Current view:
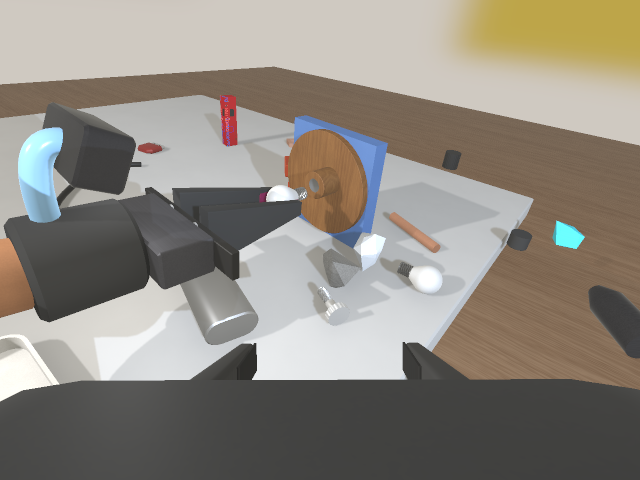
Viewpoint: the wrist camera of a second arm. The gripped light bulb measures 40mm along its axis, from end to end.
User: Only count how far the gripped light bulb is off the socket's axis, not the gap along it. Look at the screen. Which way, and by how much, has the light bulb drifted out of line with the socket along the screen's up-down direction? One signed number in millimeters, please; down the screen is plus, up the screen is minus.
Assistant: +3.4 mm
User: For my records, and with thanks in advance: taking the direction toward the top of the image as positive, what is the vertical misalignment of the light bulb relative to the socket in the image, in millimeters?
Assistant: -3.4 mm
